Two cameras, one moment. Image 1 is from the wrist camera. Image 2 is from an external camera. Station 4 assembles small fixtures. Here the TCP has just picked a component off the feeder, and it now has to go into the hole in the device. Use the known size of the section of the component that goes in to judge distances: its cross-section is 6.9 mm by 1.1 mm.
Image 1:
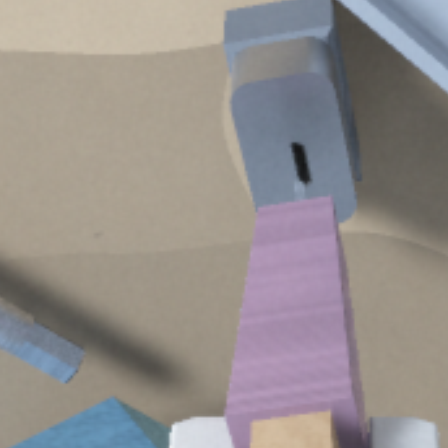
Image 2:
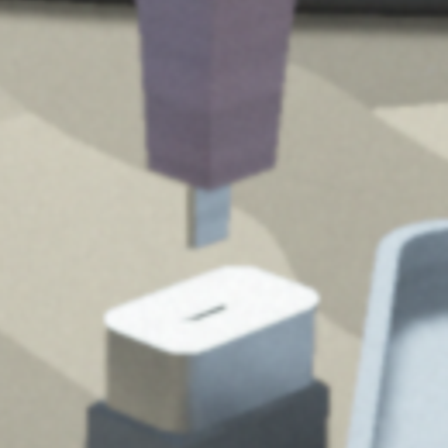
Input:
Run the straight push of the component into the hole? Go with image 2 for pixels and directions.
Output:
Yes. It's lined up and straight, so slide it straight in.
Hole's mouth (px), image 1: (302, 165)
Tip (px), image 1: (303, 199)
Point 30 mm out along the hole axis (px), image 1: (303, 292)
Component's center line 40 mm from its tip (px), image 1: (302, 388)
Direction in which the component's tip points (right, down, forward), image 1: [0.00, -0.67, 0.74]
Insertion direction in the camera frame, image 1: [-0.01, -0.67, 0.74]
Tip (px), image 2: (209, 243)
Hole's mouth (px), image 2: (206, 313)
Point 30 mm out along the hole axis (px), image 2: (213, 67)
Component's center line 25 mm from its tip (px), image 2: (214, 35)
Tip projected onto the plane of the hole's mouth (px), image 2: (207, 314)
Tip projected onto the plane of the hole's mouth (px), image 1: (302, 164)
